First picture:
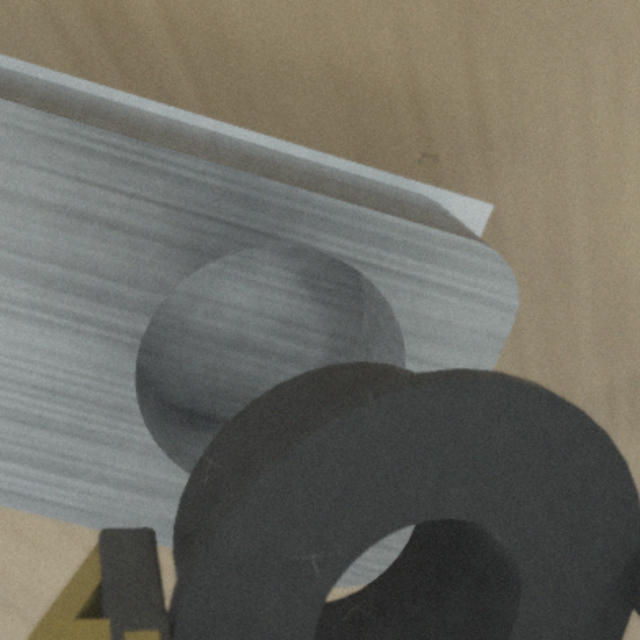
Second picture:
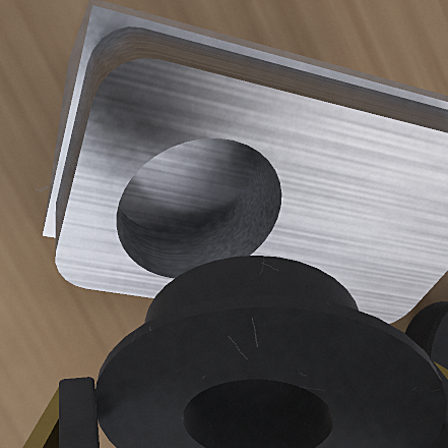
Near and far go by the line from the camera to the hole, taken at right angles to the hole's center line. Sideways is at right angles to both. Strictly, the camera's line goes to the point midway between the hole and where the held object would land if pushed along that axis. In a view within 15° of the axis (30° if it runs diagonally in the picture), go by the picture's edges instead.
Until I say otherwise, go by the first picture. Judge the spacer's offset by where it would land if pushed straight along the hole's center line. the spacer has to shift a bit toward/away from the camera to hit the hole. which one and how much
away, 1.2 mm
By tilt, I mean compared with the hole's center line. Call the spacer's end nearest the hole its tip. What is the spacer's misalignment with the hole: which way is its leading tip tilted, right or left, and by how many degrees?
Left, 12.0 degrees
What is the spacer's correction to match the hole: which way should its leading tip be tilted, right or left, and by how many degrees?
Right, 12.0 degrees
